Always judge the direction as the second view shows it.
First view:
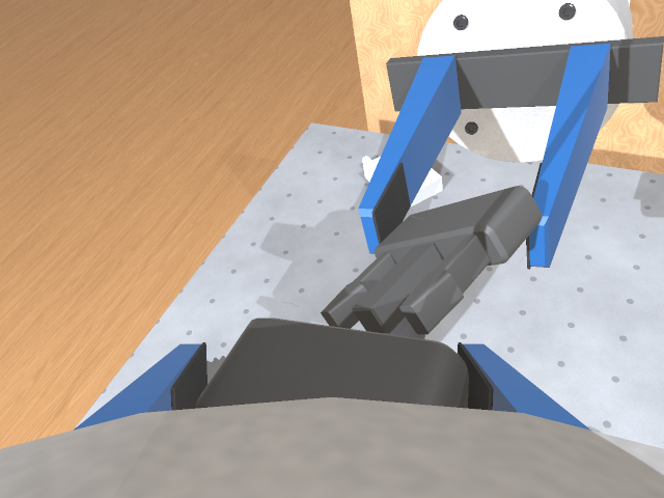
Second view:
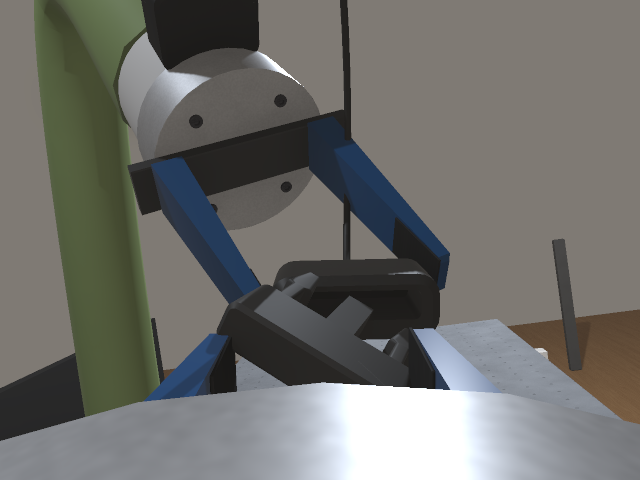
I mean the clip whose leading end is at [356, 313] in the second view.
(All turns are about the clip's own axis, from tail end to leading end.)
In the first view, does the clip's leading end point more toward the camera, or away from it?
toward
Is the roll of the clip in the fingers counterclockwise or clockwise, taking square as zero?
clockwise
